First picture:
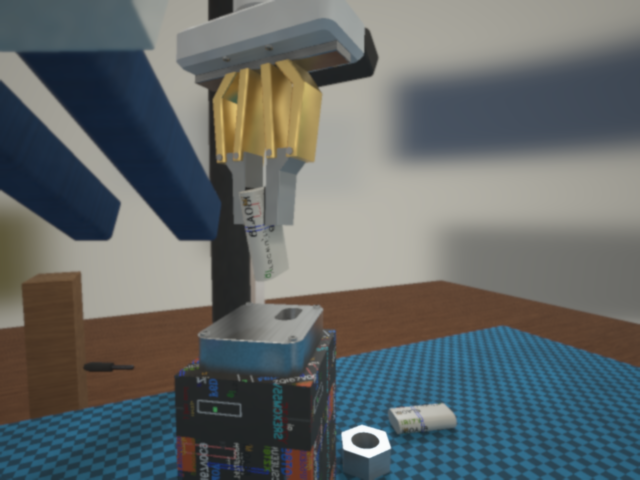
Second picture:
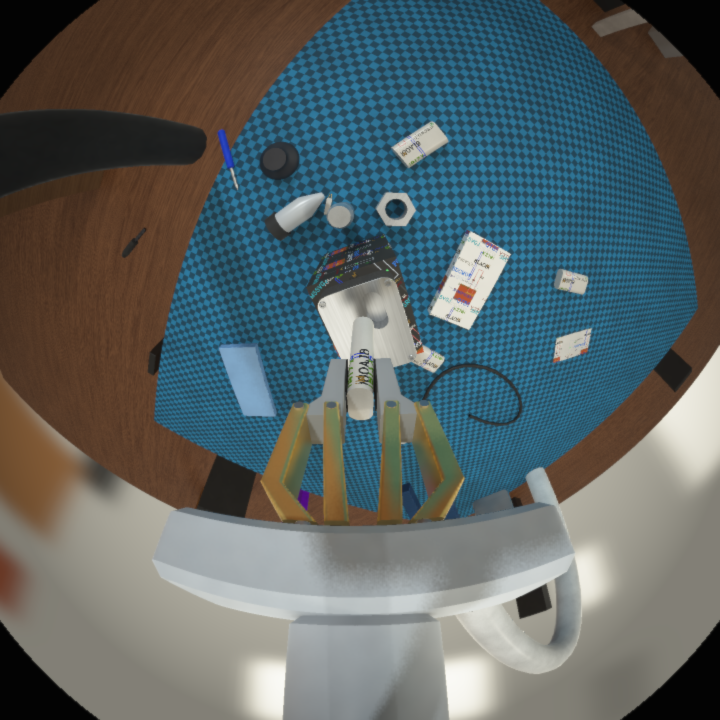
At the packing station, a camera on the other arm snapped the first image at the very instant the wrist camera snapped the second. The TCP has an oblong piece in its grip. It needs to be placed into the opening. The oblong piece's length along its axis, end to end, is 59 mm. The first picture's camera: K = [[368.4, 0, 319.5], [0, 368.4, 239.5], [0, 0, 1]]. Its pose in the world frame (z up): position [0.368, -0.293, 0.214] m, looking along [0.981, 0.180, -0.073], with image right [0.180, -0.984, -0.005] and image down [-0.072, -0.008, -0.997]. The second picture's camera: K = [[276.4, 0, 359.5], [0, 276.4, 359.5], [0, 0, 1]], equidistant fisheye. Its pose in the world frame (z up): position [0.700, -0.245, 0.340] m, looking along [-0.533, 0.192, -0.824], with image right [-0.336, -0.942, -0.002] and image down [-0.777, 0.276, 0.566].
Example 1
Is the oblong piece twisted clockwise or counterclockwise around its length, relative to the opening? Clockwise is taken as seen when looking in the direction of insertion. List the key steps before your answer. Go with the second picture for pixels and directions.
Across its tip, its midline runs from [353, 334] to [373, 334]
Matched to the opening, that would run from [353, 337] to [373, 332]
So it's rolled about 19° clockwise
=> Clockwise

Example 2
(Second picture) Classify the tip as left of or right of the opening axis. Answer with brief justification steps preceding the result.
Tip at [363, 334], opening at [375, 311]
Gap along the axis ≈ 28.4 mm
Pushed straight in, it lands at [363, 316]
Its miss has a component of 12.9 px left
Scale that way ≈ 1.28 px/mm
Offset = 12.9 / 1.28 = 10.1 mm
=> Left

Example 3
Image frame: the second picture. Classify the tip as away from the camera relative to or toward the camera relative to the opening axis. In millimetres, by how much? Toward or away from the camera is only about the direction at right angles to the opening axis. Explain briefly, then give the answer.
The second picture: tip at [363, 334], opening at [375, 311]
The first picture: tip at [272, 273], opening at [288, 313]
Let g be the gap along the axis, d the offset away from the second picture's camera, and s the offset to the right in the second picture
s ≈ -10.0 mm
In the second picture it looks 15.3 mm out along the axis: 0.41 g + 0.91 d + 0.05 s = 15.3
In the first picture it looks 27.8 mm out along the axis: 0.96 g - 0.23 d - 0.14 s = 27.8
Solving: g = 28.6 mm, d = 4.5 mm
=> 4.5 mm away

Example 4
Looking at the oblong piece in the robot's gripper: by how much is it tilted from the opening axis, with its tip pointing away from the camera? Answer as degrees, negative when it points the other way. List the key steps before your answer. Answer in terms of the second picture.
If it were straight, the oblong piece would be seen about 29° from end-on
It's seen about 41° from end-on
Its rear end leans 41 - 29 = 12° away from the camera, so its tip points toward the camera
=> -12
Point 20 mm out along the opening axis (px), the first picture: [288, 285]
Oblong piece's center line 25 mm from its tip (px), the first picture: [266, 238]
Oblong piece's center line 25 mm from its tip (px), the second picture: [362, 360]
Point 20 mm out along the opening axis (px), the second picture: [376, 322]
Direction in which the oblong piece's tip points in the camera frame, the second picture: [0.04, -0.72, 0.69]
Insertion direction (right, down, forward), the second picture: [0.00, -0.57, 0.82]
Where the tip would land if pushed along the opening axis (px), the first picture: [273, 313]

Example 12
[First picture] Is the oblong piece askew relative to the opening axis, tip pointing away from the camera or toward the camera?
Away

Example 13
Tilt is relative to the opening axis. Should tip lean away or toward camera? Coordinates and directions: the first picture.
toward
